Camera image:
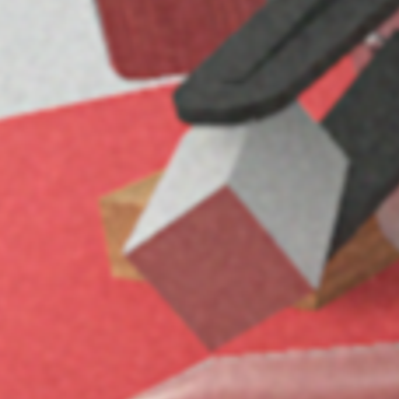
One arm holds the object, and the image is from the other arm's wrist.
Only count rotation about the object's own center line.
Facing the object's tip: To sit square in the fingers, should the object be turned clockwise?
yes
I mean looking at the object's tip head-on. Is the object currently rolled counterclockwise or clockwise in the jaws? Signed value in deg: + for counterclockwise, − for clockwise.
30
